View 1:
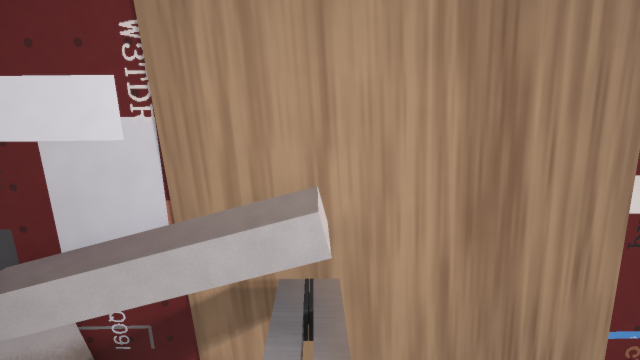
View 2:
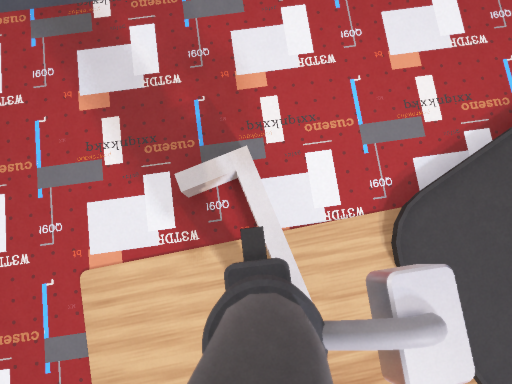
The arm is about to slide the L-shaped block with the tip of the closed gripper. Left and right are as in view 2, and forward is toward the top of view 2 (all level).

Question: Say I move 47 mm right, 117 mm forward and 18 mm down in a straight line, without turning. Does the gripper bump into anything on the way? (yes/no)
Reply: yes
